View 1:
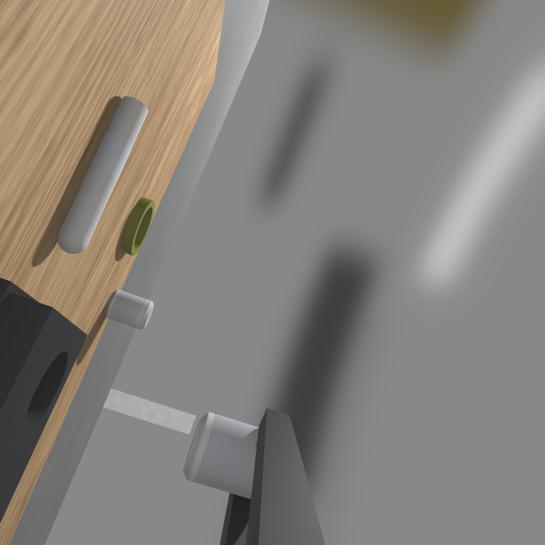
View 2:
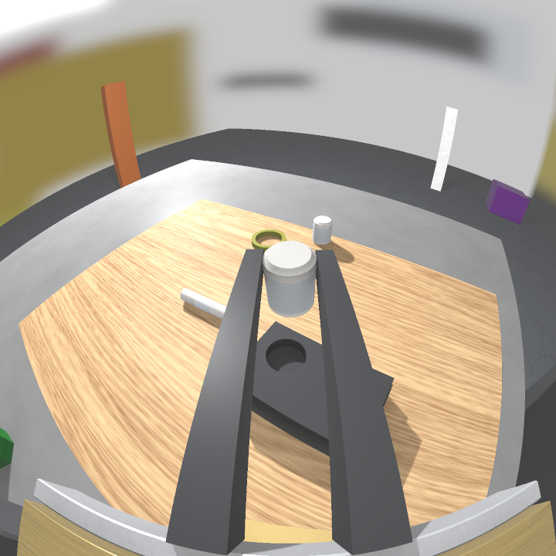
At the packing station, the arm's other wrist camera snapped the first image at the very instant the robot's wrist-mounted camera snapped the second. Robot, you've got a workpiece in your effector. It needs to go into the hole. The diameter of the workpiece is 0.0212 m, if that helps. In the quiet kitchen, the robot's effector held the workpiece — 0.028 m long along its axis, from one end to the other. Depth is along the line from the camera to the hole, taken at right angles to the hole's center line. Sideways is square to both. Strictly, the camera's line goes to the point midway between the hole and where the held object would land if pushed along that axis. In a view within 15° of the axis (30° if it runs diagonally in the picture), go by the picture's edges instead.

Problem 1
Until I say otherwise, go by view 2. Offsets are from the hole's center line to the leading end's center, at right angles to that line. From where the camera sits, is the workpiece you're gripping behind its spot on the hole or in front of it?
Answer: In front
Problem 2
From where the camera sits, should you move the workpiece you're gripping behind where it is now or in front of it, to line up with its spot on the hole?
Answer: Behind
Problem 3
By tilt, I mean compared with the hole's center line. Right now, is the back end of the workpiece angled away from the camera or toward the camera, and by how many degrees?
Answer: Toward the camera, 3 degrees
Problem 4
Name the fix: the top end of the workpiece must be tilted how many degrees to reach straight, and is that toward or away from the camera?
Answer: 3 degrees away from the camera
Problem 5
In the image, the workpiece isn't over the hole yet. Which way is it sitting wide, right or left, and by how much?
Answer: Right, 2.2 mm
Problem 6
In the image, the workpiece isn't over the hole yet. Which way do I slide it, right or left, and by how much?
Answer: Left, 2.2 mm
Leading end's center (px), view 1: [192, 443]
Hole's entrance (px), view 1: [48, 389]
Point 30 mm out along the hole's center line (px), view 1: [140, 418]
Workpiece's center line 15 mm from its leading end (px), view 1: [235, 456]
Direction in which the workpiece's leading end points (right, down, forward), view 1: [-0.94, -0.32, -0.07]
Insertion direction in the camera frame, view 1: [-0.93, -0.35, -0.12]
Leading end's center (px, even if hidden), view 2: [291, 301]
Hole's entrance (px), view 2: [286, 355]
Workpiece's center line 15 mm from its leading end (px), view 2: [290, 278]
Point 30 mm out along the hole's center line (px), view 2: [286, 324]
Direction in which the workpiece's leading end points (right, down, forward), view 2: [0.04, 0.75, 0.66]
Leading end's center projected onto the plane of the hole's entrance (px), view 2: [289, 356]
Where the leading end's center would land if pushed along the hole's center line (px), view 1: [44, 396]
